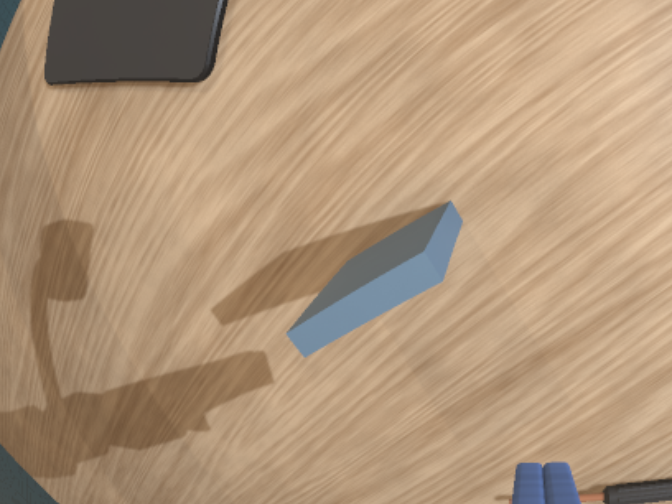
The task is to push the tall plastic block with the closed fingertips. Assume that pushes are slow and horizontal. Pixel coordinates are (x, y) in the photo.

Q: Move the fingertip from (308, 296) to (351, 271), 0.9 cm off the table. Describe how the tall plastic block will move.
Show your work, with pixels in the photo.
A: In the photo, it goes mostly right.
The center of mass is at (383, 268). Projected to the push's height, it's at (399, 246).
The push's line passes through the center of mass.
Pushing right, through the center of mass, slides it with almost no turn.
Answer: It slides along with almost no turn.
